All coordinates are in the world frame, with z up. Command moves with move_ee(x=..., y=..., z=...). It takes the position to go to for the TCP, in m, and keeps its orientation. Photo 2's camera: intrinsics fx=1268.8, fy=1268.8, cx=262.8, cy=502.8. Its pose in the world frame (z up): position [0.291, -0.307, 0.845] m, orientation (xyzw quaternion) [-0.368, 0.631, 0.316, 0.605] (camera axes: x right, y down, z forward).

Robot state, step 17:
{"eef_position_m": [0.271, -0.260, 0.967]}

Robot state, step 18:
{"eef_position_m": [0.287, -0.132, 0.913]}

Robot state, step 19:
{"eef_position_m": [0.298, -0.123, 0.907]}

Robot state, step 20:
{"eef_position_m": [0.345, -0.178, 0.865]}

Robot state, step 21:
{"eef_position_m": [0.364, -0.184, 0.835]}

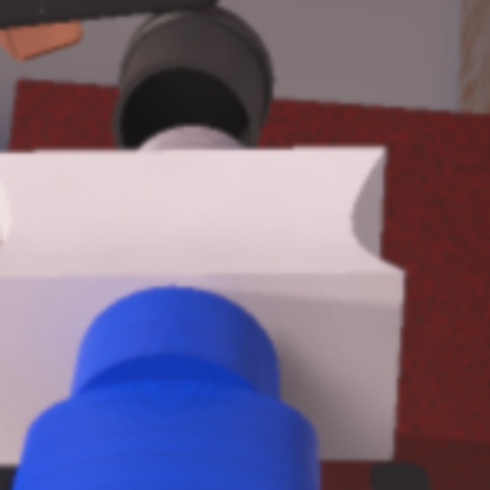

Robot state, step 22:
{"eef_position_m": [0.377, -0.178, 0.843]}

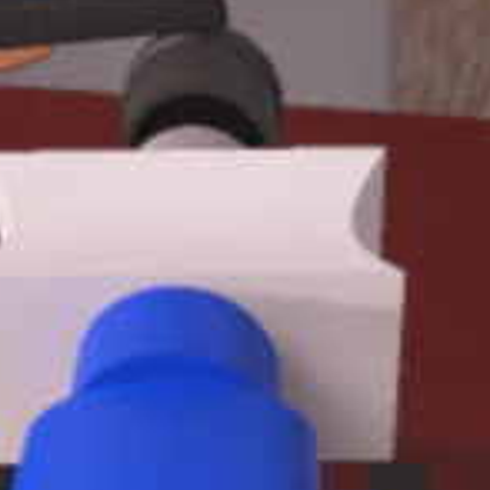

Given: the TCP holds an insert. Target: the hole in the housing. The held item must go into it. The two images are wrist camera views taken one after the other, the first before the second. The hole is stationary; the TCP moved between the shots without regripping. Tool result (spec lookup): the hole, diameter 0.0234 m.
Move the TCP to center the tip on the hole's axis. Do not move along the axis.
move_ee(x=0.377, y=-0.178, z=0.843)
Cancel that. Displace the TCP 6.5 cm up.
move_ee(x=0.377, y=-0.178, z=0.908)
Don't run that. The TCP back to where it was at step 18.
move_ee(x=0.287, y=-0.132, z=0.913)
